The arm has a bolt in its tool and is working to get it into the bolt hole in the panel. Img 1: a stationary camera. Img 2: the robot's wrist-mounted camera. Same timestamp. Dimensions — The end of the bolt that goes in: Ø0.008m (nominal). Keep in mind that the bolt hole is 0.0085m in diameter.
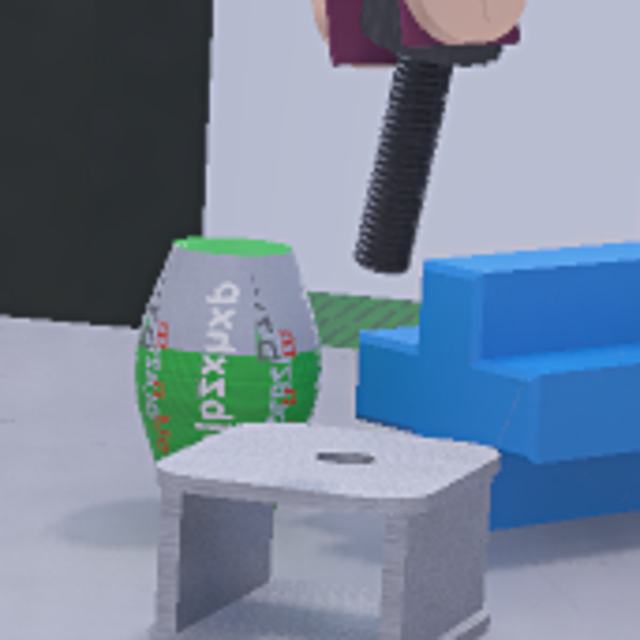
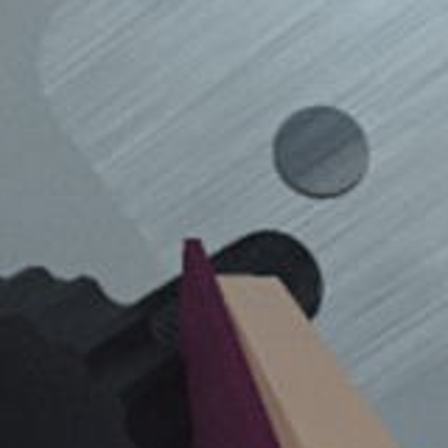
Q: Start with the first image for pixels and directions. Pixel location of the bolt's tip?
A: x=381, y=263
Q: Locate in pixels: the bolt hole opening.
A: x=345, y=458
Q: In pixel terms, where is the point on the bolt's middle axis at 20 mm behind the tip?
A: x=411, y=124
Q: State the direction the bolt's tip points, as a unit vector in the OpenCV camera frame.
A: [-0.20, 0.86, 0.48]
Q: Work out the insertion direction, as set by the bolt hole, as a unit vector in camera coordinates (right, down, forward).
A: [-0.05, 0.96, 0.28]
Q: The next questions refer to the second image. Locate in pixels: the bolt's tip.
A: x=274, y=280
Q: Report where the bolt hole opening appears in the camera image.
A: x=320, y=152
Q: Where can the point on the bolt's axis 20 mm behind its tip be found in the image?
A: x=152, y=367
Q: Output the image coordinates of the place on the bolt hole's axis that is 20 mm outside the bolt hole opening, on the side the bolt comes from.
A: x=297, y=212
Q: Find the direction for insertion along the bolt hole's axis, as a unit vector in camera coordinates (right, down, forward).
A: [0.21, -0.15, 0.97]
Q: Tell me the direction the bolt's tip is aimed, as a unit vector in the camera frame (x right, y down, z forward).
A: [0.46, -0.13, 0.88]
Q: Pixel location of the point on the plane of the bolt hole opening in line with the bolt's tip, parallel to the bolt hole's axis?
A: x=308, y=190
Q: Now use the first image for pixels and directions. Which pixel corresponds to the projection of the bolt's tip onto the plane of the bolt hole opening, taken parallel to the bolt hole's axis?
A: x=370, y=457
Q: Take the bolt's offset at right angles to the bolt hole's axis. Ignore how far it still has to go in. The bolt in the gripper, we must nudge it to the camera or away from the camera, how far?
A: To the camera, 1 mm.
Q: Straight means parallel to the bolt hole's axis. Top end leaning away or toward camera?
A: toward
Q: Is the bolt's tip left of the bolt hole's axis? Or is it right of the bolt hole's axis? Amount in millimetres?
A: Right, 3 mm
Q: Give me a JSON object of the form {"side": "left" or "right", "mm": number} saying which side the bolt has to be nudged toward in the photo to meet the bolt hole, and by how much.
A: {"side": "left", "mm": 3}
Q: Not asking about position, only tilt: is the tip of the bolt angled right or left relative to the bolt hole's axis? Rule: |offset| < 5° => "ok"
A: Left
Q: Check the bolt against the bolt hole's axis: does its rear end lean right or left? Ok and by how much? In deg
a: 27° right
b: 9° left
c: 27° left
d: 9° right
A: d
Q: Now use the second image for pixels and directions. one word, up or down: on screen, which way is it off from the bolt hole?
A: down
